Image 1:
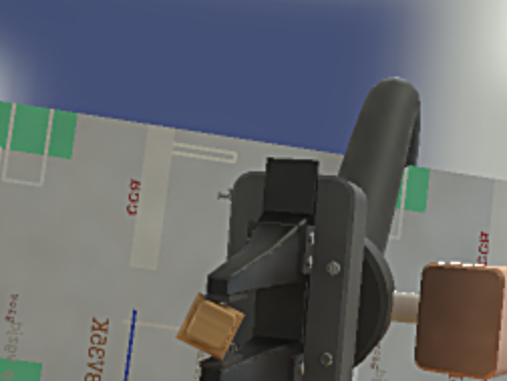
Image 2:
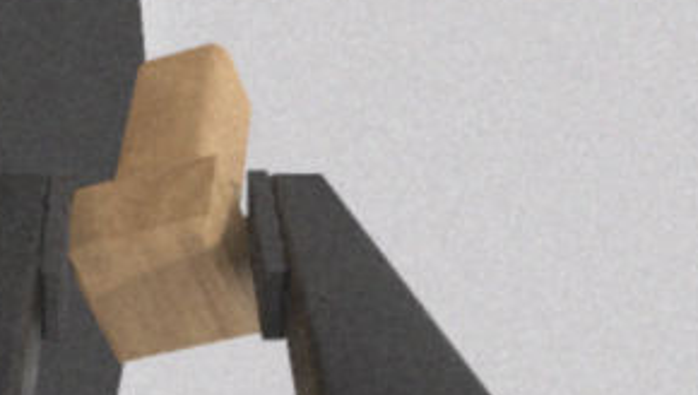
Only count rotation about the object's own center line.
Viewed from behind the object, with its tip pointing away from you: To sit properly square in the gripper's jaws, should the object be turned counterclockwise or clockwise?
clockwise
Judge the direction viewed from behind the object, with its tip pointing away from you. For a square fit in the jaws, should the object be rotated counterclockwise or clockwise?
clockwise
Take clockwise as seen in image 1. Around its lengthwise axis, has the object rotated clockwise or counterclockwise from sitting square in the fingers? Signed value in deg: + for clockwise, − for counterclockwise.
22
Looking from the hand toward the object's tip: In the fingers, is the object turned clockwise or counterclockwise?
counterclockwise
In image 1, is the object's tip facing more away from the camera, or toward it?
toward
